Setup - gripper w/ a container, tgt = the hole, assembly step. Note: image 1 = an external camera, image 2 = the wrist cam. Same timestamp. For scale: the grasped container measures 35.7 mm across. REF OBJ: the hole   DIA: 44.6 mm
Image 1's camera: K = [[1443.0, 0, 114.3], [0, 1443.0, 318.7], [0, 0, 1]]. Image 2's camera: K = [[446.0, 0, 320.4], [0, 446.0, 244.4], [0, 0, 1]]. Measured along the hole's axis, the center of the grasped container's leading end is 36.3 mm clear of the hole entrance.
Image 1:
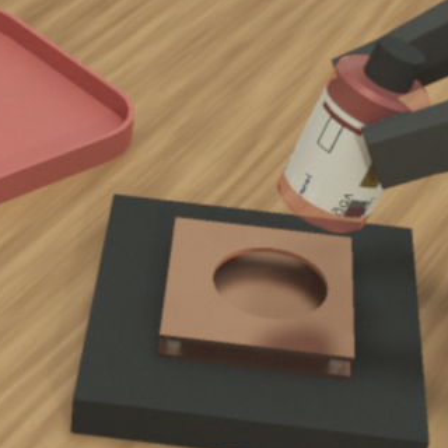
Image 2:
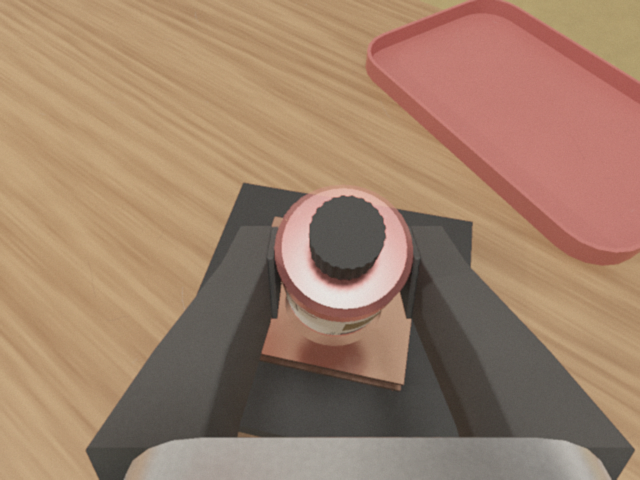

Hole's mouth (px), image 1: [270, 282]
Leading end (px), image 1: [319, 205]
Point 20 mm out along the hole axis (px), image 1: [277, 240]
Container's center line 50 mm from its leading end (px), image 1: [379, 92]
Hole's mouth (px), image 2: [333, 299]
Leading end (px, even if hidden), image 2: [335, 288]
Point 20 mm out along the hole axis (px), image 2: [334, 277]
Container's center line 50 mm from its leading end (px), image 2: [343, 251]
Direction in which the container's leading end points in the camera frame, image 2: [-0.01, 0.29, 0.96]
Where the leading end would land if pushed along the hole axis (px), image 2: [333, 326]
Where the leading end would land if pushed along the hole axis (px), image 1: [305, 282]
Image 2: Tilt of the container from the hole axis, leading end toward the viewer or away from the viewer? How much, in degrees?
Away, 16°
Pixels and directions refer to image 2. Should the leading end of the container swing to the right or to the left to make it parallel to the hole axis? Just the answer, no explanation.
Right
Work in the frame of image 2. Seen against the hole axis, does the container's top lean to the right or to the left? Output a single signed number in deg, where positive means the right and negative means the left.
2
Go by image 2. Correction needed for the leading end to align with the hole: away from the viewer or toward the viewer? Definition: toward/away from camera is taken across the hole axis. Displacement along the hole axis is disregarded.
Away
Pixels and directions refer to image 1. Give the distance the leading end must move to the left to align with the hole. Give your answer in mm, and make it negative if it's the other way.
13.1
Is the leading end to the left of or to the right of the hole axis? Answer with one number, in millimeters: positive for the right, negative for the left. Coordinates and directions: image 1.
13.1
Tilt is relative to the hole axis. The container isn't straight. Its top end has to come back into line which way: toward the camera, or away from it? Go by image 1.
toward
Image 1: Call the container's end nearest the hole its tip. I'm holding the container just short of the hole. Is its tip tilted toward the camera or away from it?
Toward the camera.
